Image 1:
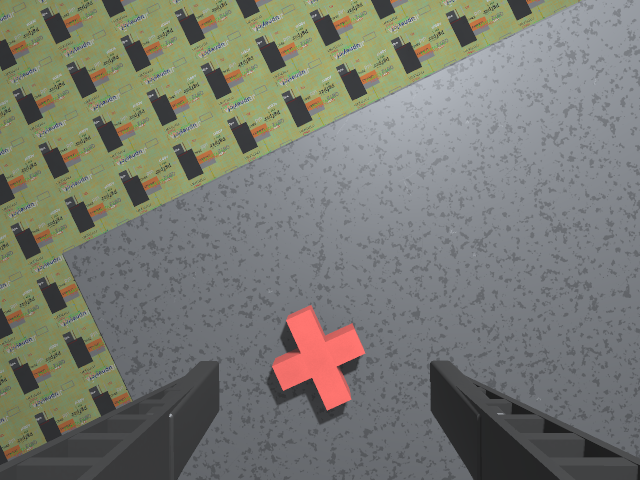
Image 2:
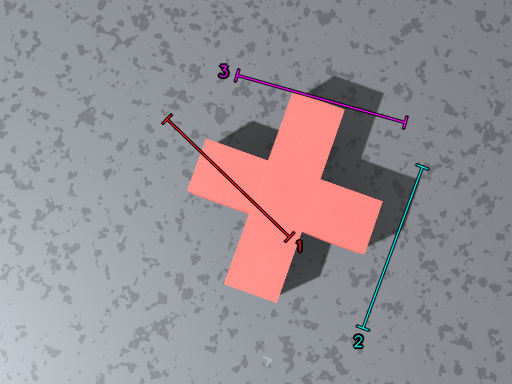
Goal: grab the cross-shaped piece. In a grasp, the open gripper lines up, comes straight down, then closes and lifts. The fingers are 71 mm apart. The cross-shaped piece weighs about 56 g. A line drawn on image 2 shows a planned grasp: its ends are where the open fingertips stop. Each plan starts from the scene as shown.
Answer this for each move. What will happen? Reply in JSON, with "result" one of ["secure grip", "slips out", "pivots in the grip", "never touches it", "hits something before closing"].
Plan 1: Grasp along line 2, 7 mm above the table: {"result": "never touches it"}
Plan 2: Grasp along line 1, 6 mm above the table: {"result": "hits something before closing"}
